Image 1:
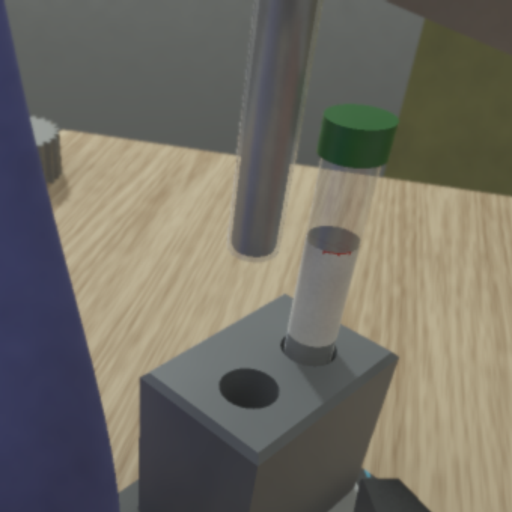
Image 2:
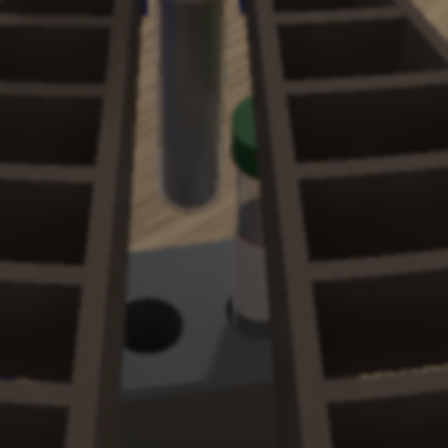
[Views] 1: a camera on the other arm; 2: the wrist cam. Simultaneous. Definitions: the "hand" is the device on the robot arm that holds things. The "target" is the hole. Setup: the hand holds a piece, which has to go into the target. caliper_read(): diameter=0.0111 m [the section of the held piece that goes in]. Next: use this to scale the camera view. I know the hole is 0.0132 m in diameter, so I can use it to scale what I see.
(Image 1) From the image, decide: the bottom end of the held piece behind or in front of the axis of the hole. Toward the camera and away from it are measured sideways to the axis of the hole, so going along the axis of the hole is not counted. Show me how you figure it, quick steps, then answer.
Image 1: tip at (252, 250), hole at (249, 387)
Image 2: tip at (189, 193), hole at (147, 325)
Let g be the gap along the axis, d the offset away from image 1's camera, and s the offset to the right in image 1
s ≈ -3.5 mm
In image 1 it looks 28.7 mm out along the axis: 0.75 g + 0.66 d + 0.01 s = 28.7
In image 2 it looks 9.2 mm across the axis (right is positive): 0.77 d + 0.63 s = 9.2
Solving: g = 25.3 mm, d = 14.8 mm
So: behind

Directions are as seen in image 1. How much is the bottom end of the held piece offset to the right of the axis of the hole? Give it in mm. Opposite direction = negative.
-3.5
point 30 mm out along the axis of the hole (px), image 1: (267, 270)
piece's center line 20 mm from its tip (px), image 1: (265, 158)
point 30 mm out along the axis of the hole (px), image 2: (140, 234)
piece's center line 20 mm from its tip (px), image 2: (190, 115)
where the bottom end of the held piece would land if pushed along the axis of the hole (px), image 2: (191, 271)
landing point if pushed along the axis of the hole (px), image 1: (239, 344)
